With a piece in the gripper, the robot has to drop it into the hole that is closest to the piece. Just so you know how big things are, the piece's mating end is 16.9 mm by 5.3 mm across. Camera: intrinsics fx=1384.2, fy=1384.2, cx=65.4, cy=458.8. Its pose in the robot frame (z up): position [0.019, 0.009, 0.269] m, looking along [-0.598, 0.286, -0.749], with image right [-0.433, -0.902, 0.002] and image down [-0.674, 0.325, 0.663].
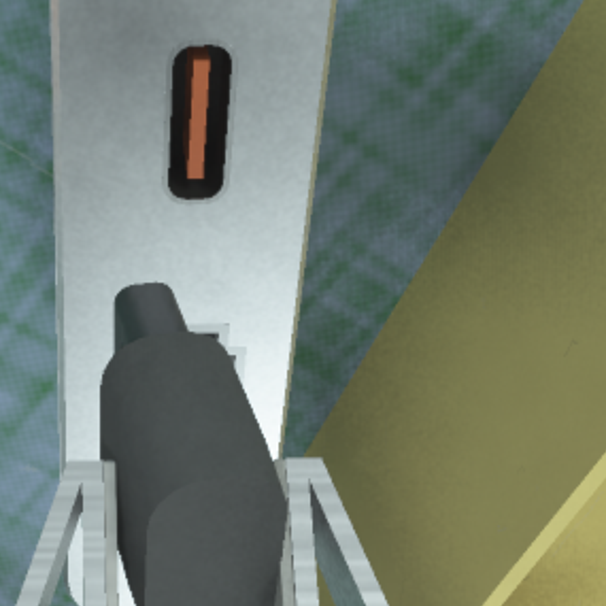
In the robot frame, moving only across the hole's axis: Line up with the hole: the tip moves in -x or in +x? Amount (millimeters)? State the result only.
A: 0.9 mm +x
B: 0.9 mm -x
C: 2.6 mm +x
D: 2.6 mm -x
C
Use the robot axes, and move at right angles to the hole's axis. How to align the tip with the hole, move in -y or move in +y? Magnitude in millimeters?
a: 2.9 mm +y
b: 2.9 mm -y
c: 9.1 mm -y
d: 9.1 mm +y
c
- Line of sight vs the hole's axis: 28.4 degrees
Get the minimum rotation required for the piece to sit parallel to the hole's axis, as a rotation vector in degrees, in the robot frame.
[-9, 3, 0]
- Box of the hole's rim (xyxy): [167, 44, 233, 199]
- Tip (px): (141, 361)
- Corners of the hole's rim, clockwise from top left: (173, 45), (233, 44), (222, 198), (167, 199)
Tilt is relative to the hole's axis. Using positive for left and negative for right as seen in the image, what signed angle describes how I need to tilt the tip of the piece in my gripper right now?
-9.3°
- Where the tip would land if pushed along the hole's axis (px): (128, 178)
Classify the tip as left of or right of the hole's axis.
Left
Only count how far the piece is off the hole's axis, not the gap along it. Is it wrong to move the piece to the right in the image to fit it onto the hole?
No
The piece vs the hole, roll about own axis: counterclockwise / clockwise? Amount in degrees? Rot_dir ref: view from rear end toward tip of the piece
0.0 degrees
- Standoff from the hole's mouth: 31.9 mm
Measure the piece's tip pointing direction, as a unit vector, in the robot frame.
[0.05, 0.15, -0.99]
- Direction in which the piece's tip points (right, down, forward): [-0.16, -0.64, 0.75]
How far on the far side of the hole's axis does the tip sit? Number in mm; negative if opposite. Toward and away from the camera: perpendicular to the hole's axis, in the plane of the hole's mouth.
5.2
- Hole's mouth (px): (198, 125)
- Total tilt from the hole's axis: 9.3 degrees
